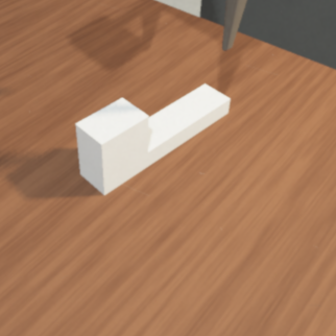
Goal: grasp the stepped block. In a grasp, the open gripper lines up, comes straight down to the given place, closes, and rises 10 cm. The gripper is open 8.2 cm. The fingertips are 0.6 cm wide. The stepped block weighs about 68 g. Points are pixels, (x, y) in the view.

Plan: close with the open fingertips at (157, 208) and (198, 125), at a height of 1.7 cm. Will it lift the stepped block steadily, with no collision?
No.
